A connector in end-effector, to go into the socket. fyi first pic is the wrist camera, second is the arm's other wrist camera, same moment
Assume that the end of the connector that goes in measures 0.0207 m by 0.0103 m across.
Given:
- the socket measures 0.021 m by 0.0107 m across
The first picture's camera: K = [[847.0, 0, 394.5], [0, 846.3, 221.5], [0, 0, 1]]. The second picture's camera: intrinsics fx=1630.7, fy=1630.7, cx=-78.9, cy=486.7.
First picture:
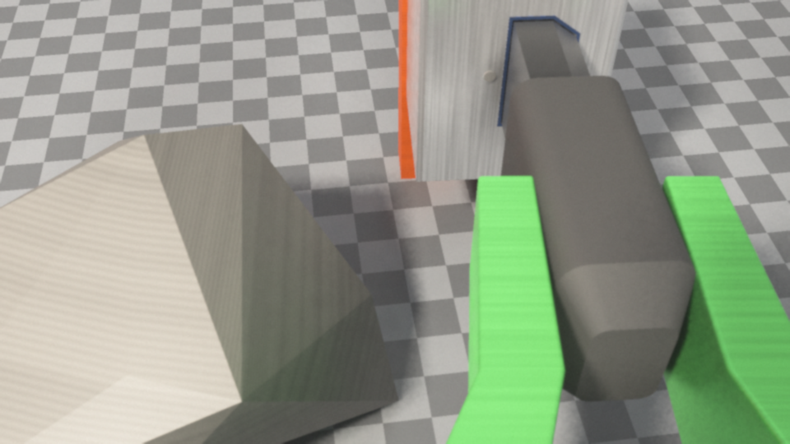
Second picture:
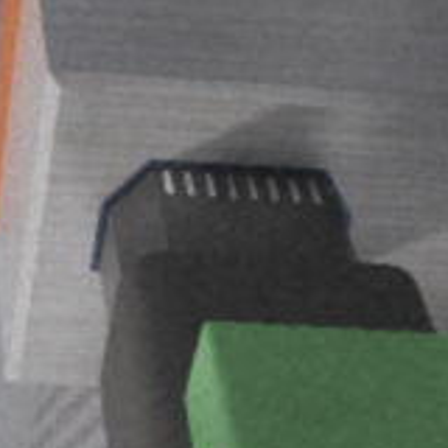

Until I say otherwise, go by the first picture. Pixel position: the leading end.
[538, 74]

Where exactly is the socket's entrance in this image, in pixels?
[538, 73]

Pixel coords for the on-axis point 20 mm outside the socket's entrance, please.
[561, 153]

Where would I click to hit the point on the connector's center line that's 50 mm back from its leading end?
[609, 313]

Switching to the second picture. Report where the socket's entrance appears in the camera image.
[224, 222]

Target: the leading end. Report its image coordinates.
[225, 224]

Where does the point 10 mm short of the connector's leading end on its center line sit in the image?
[242, 291]

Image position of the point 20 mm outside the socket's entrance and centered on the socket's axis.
[261, 365]

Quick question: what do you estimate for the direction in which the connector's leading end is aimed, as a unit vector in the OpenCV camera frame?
[0.00, -0.68, 0.74]

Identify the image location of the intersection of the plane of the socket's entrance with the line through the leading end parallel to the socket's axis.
[224, 222]

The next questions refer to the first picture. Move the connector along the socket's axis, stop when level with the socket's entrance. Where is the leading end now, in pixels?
[538, 73]
